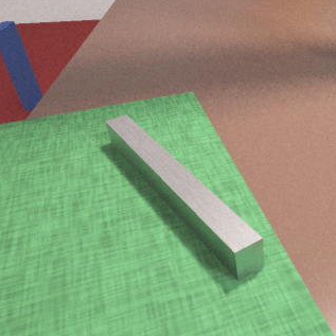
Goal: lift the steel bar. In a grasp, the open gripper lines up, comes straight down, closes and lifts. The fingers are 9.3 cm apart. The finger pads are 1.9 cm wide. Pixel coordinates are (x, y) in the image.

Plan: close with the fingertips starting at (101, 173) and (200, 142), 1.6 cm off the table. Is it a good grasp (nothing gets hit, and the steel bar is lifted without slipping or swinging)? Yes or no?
No
